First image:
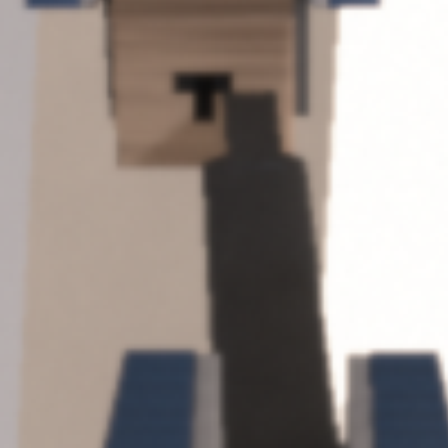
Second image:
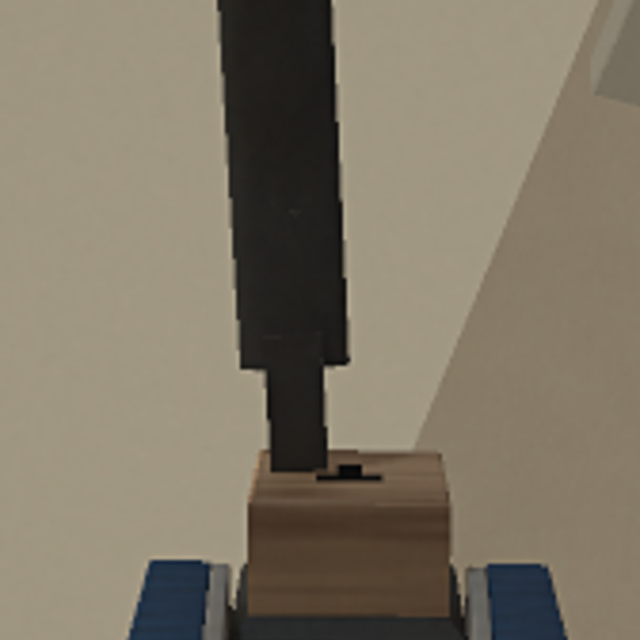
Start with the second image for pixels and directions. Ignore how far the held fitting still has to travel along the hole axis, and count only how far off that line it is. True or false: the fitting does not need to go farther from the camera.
True
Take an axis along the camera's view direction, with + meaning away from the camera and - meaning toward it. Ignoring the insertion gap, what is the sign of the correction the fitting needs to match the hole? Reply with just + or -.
-
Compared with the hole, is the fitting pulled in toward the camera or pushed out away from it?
Pushed out
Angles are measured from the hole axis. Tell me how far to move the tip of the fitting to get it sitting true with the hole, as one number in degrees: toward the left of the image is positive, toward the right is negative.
3°
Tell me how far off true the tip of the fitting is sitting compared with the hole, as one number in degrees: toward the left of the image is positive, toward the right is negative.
-3°
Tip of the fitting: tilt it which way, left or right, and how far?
3° to the left
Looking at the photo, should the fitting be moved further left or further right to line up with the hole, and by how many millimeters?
Further right, 4 mm
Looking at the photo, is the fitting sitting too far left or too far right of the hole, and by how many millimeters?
Too far left, 4 mm
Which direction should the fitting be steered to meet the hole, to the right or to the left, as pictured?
It should be steered to the right.
